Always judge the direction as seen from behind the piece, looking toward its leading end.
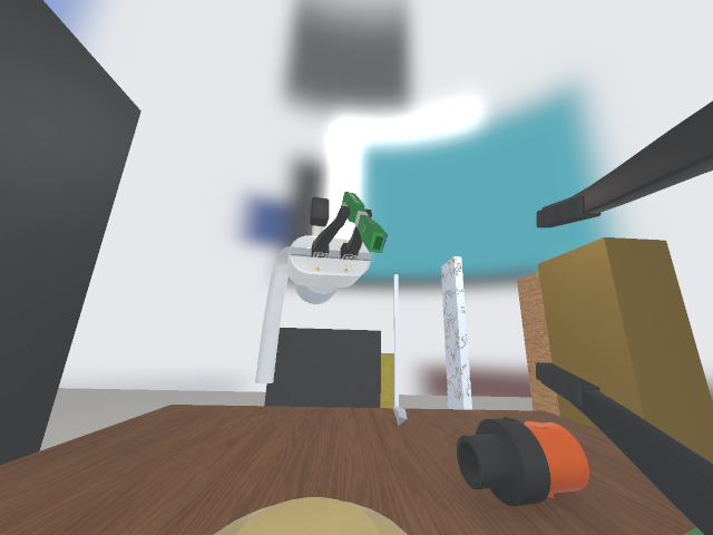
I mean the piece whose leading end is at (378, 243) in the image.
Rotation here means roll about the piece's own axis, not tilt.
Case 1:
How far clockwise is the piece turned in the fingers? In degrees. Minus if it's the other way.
-4.1
